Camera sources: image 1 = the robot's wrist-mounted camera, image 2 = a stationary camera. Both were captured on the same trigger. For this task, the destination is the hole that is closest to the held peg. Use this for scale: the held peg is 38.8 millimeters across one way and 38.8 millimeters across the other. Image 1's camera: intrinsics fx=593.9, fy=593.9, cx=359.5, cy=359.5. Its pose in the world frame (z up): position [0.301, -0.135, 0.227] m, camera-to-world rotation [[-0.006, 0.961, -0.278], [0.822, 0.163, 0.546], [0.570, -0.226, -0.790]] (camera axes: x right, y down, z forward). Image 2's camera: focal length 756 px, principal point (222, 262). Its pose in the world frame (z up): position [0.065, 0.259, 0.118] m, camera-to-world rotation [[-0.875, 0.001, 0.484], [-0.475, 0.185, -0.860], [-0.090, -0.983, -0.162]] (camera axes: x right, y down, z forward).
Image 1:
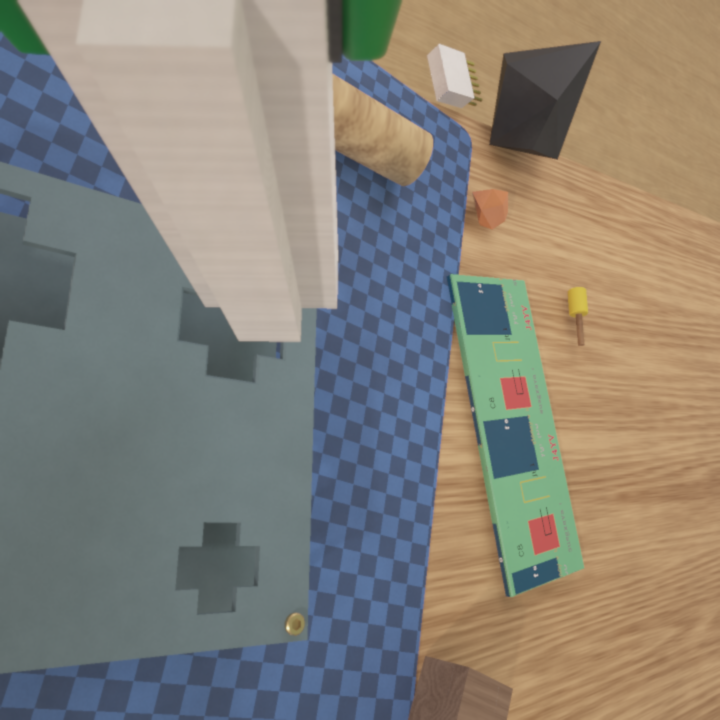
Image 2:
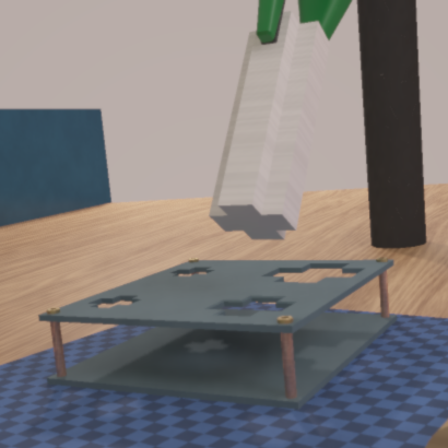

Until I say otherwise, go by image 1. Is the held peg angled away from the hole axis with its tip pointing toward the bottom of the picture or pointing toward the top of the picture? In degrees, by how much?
1° down
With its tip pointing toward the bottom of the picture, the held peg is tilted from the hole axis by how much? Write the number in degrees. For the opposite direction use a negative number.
1
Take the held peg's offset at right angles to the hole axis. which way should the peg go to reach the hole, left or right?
right
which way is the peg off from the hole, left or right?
left
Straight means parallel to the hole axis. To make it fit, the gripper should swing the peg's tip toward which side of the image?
Left
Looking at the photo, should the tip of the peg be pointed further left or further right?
It should be pointed further left.
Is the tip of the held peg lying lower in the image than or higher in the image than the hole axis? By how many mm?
2.1 mm higher
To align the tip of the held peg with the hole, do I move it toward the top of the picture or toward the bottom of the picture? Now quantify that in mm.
2.1 mm down
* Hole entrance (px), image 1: (235, 325)
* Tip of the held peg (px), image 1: (272, 279)
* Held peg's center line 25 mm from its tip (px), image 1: (261, 239)
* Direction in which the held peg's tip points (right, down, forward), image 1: [-0.02, 0.29, 0.96]
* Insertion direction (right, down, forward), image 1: [-0.57, 0.23, 0.79]
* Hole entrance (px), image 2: (250, 305)
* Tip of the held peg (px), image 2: (252, 223)
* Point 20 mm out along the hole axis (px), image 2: (246, 264)
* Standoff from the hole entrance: 39.3 mm
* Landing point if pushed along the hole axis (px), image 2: (258, 302)
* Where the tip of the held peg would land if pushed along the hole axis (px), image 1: (222, 316)
